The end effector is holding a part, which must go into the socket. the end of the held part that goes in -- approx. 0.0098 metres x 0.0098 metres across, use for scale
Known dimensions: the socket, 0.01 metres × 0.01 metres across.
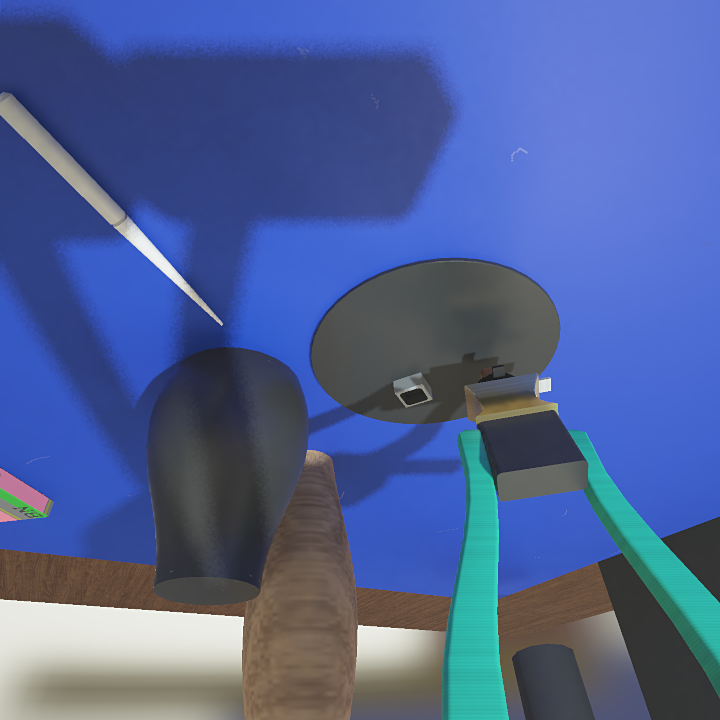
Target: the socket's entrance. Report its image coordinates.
(413, 396)

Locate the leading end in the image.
(492, 377)

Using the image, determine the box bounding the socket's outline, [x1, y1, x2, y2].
[398, 387, 429, 406]

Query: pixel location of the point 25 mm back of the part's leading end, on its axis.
(509, 412)

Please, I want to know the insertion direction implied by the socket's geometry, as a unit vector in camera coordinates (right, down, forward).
[-0.04, -0.77, 0.64]

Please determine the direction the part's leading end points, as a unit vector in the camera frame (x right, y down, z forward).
[0.00, -0.48, 0.88]

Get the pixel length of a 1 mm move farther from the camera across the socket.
1.4

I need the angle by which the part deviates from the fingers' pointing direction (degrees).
9

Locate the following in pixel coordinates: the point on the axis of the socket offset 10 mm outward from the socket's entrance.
(416, 416)

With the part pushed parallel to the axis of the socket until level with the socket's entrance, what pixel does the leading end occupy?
(491, 372)

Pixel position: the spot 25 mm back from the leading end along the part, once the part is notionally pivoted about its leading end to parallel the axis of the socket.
(507, 430)

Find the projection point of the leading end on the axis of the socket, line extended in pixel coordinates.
(414, 401)

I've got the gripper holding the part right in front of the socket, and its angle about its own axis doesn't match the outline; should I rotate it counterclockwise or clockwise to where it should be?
Rotate it 15° counterclockwise.

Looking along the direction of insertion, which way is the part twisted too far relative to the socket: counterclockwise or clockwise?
clockwise

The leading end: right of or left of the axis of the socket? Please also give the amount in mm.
33 mm right

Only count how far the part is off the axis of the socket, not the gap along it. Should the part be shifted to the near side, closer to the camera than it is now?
No

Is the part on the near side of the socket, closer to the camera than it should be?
Yes

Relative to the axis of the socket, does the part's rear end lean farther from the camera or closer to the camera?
Closer

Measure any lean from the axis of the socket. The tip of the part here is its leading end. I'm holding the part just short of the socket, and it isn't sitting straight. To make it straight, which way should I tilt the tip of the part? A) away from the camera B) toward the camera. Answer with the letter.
B

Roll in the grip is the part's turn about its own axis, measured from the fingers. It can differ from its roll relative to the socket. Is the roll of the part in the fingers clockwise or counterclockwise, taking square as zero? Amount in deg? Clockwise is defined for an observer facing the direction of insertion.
12° counterclockwise
